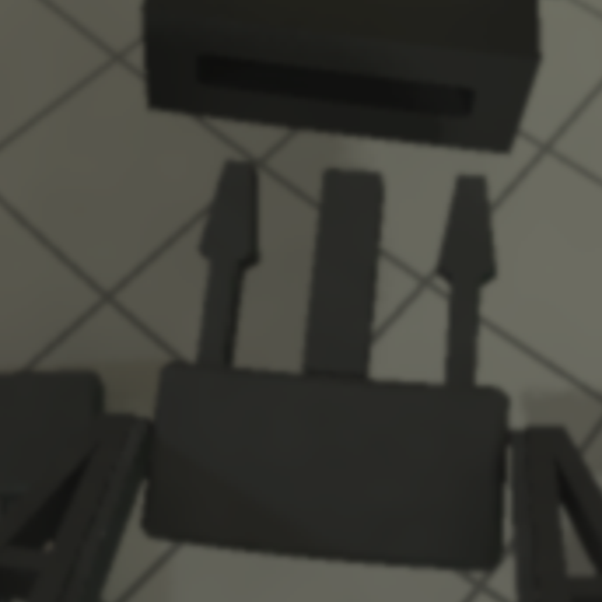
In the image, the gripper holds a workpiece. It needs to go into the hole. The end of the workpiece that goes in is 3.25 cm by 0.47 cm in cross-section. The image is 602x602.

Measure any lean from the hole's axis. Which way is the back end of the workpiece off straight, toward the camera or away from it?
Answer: Away from the camera, by 15.2°.

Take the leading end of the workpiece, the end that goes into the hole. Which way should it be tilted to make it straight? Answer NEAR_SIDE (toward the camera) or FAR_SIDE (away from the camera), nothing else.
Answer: FAR_SIDE

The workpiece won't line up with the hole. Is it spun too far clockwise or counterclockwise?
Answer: It's spun 9.9° too far counterclockwise.

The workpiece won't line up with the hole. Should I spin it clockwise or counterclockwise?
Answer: Spin it 9.9° clockwise.

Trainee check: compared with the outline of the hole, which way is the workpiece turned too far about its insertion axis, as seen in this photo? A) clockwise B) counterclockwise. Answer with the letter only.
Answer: B

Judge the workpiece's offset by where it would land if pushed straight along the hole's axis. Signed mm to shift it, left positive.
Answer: 3.4 mm
